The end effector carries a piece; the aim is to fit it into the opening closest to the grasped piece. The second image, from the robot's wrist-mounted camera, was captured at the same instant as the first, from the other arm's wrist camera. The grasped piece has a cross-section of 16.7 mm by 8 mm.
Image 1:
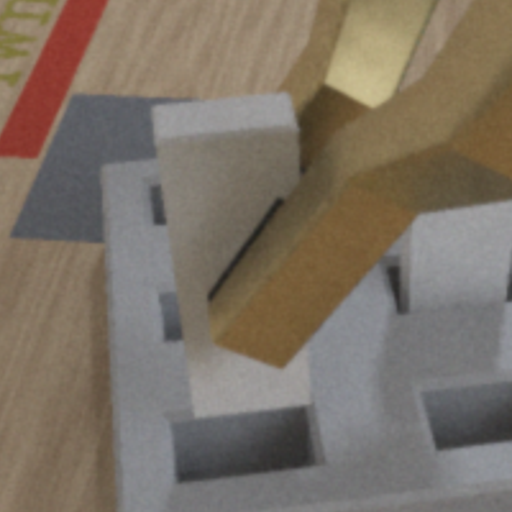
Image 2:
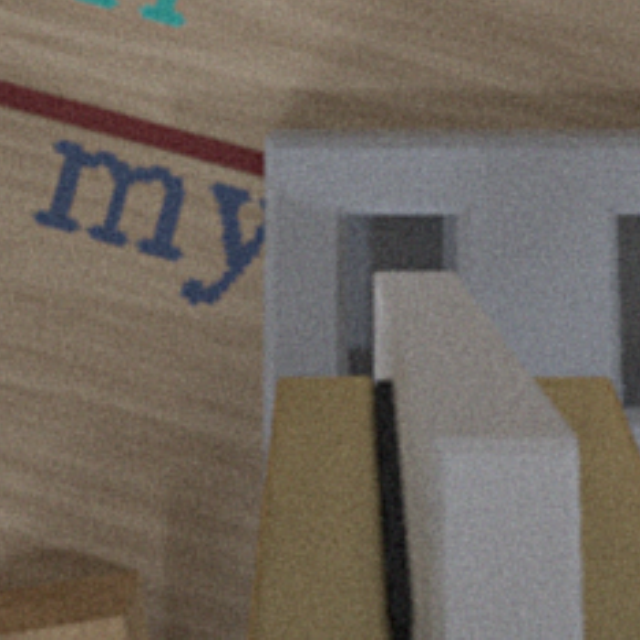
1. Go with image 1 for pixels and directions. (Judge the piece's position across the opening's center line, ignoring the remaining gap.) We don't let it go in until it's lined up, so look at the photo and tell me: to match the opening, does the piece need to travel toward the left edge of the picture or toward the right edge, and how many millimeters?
Toward the left edge, 2.0 mm
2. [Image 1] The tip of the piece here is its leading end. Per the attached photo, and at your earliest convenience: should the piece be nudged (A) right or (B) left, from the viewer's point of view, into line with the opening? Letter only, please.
B
